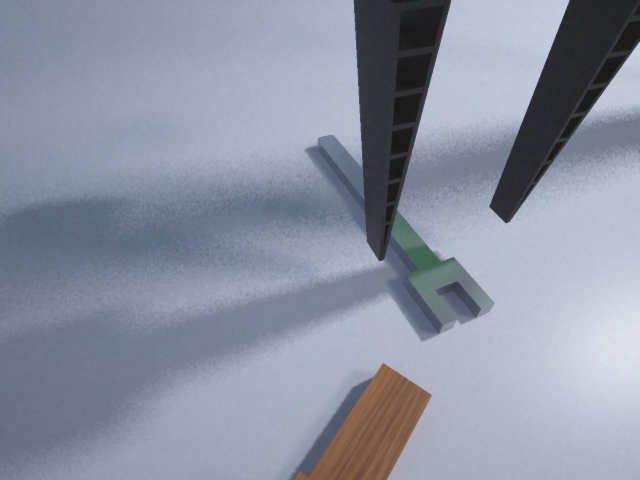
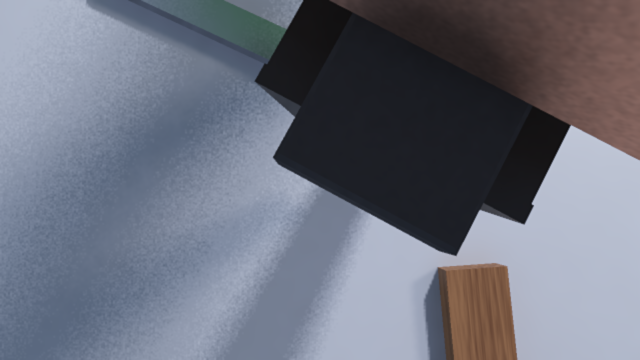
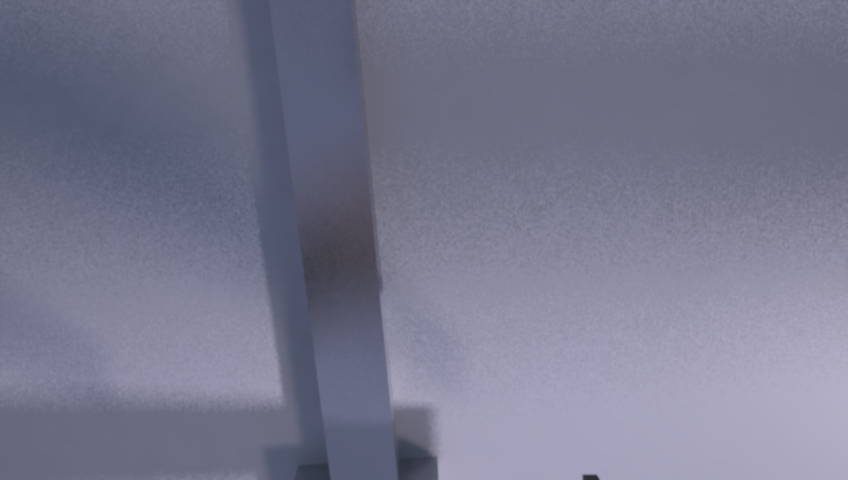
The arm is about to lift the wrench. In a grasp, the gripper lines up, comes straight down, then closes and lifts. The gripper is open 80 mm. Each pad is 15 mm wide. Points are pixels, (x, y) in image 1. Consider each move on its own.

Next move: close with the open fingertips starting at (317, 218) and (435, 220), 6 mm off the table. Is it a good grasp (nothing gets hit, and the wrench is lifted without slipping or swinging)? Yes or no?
Yes

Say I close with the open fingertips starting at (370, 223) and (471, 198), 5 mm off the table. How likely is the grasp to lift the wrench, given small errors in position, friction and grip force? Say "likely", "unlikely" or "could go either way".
likely

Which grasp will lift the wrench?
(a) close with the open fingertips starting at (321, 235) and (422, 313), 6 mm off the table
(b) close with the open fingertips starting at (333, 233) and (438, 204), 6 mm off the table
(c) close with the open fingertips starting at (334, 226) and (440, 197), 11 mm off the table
(b)
